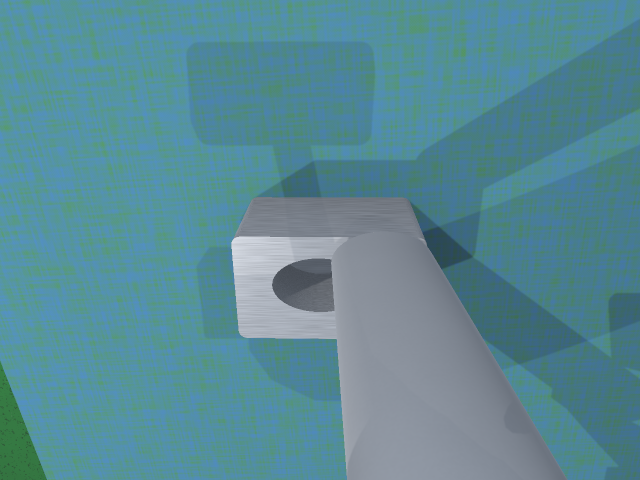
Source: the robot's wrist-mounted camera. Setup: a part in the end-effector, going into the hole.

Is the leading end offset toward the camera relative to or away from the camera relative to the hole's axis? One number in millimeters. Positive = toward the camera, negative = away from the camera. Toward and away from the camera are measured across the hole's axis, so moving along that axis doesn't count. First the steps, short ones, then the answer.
Leading end at [382, 262], hole at [319, 285]
Gap along the axis ≈ 8.8 mm
Pushed straight in, it lands at [380, 252]
Its miss has a component of 30.3 px toward the camera
Scale that way ≈ 2.21 px/mm
Offset = 30.3 / 2.21 = 13.7 mm
Answer: 13.7
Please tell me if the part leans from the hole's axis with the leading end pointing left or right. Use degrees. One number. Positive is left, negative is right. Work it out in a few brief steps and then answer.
Leading end at [382, 262]
50 mm back along its center line: [403, 327]
If it were straight, that would be at [396, 338]
The difference has a component of 7.2 px right
At about 3.48 px/mm, that's 7.2 / 3.48 = 2.1 mm
Its back end leans asin(2.1 / 50) = 2° that way, so its leading end points left
Answer: 2
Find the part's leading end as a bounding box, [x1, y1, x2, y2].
[331, 231, 432, 291]
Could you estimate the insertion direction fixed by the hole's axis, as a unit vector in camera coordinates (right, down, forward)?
[0.03, -0.40, 0.92]
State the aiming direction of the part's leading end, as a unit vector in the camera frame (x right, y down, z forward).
[-0.01, -0.34, 0.94]
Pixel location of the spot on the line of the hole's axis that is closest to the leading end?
[318, 296]
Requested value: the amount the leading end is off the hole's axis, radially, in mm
28.7 mm
